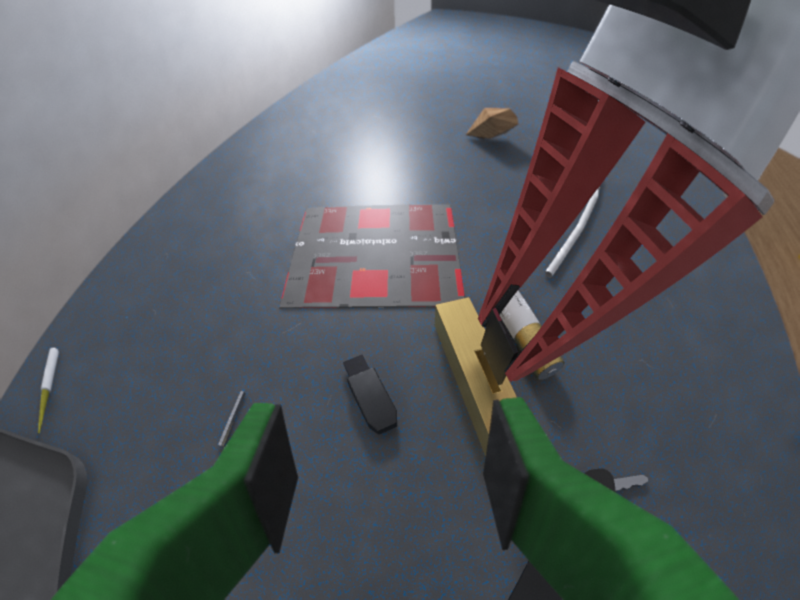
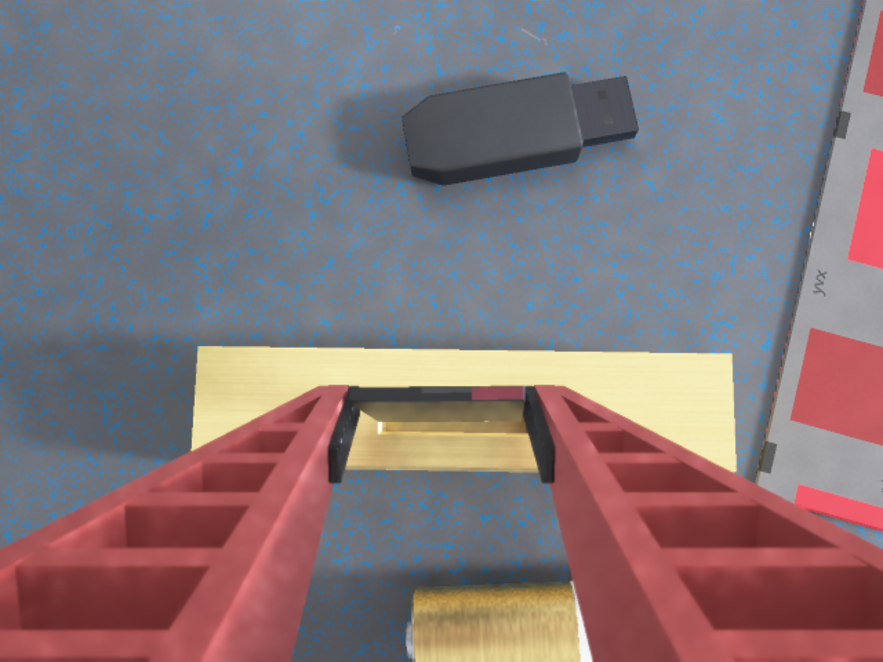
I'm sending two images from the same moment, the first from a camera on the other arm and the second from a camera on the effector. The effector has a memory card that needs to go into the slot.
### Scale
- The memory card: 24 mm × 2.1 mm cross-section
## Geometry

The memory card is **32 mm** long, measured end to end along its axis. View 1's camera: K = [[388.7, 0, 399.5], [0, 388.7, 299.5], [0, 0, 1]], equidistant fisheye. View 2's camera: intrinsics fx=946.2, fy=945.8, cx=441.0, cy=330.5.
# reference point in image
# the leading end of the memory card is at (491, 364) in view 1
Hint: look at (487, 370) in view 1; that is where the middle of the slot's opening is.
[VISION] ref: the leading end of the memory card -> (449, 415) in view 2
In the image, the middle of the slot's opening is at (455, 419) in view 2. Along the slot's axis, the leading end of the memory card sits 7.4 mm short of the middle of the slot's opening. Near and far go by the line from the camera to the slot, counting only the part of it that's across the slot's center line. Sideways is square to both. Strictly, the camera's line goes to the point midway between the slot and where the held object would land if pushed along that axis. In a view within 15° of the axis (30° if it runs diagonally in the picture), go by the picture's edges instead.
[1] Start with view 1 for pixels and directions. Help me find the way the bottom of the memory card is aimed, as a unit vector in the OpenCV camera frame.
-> [0.01, 0.60, 0.80]

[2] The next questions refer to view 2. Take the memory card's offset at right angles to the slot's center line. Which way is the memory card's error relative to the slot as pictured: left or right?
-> Left

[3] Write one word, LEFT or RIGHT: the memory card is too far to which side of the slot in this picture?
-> LEFT

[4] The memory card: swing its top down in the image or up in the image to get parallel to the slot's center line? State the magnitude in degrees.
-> 0 deg

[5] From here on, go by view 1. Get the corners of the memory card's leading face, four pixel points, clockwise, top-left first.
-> (480, 345), (483, 344), (502, 384), (498, 385)

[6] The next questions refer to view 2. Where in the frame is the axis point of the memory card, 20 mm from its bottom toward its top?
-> (441, 403)

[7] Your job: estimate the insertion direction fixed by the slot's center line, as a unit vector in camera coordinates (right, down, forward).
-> [0.02, 0.18, 0.98]

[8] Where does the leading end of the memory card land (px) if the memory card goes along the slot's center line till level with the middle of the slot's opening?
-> (450, 419)

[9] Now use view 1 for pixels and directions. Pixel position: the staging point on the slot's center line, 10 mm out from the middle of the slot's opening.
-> (491, 360)

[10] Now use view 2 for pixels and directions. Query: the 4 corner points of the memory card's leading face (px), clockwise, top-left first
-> (379, 410), (521, 409), (521, 421), (379, 422)

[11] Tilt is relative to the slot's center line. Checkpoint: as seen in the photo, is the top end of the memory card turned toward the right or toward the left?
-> left

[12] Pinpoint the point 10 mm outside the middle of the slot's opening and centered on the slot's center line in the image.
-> (455, 414)

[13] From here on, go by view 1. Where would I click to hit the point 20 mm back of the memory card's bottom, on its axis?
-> (499, 344)

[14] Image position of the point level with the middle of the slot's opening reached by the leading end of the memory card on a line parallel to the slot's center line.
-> (488, 371)
